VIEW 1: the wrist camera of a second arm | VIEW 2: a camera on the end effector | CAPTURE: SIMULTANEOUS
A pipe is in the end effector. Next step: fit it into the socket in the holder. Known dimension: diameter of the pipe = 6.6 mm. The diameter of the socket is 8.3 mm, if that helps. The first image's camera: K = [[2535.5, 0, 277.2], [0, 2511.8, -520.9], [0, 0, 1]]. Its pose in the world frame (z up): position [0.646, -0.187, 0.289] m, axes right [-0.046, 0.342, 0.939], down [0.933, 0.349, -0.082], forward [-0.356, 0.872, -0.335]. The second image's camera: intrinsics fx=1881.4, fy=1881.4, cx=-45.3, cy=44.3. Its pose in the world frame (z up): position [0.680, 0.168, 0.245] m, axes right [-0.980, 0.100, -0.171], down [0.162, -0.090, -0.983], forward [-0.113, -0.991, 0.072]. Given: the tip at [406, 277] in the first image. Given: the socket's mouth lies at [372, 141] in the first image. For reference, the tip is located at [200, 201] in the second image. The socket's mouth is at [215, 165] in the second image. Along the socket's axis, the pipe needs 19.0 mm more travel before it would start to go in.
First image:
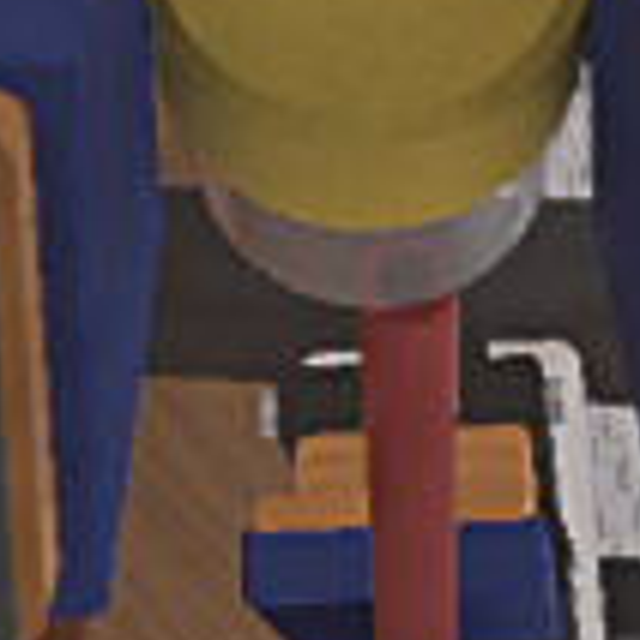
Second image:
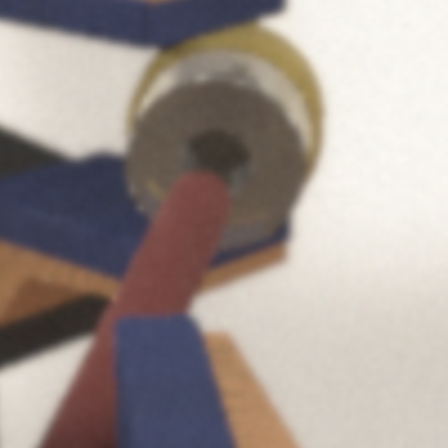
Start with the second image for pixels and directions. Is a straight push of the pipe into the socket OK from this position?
No. Tilt the pipe's back end 3° right, pivoting on its tip. Move the pipe 1.7 mm away from the camera. Then slide it straight in.
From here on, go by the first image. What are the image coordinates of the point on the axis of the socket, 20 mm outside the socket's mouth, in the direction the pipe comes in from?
[378, 284]
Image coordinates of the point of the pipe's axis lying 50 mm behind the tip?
[414, 580]
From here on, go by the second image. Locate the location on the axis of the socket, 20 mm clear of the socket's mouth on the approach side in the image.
[200, 221]
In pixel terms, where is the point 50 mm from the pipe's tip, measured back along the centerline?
[108, 399]
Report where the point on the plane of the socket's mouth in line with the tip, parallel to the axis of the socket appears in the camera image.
[214, 149]
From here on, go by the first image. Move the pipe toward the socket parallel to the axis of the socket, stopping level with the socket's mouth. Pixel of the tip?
[403, 141]
